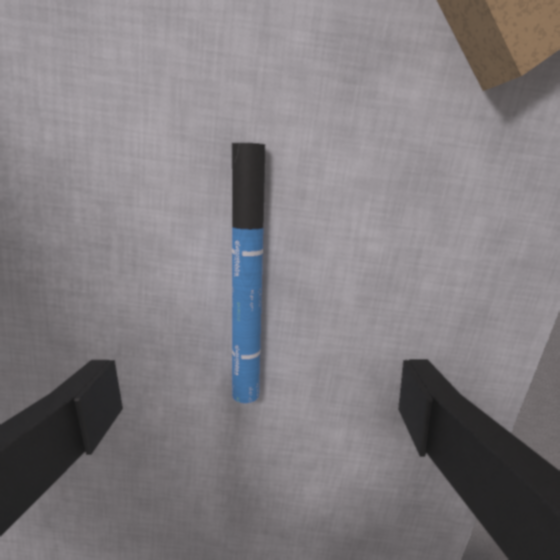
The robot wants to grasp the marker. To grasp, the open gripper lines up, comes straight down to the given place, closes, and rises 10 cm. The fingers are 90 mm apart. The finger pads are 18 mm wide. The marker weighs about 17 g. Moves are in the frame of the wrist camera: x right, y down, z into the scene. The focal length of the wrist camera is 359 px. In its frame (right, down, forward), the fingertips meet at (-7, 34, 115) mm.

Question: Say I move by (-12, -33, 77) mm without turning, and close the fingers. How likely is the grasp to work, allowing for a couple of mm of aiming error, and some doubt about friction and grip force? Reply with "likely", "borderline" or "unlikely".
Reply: borderline

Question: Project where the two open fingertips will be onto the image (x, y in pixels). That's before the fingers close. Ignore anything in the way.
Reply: (162, 281) and (329, 280)

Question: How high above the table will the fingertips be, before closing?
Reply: 8 mm
